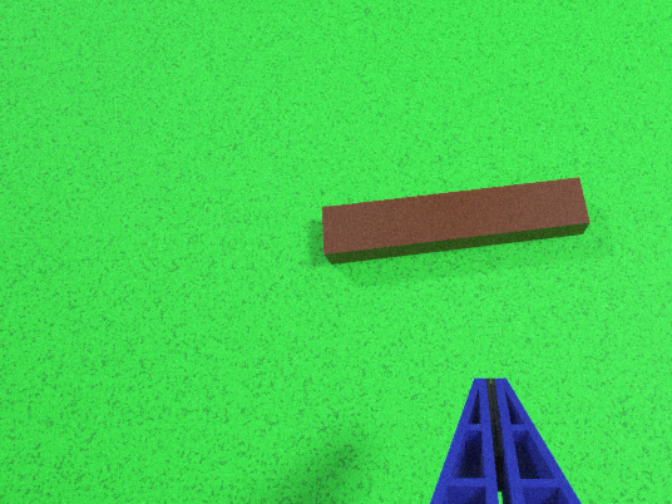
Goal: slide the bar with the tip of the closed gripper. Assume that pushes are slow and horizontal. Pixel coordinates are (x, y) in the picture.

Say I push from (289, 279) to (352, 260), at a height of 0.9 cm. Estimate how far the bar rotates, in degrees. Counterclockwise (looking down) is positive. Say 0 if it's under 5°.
0
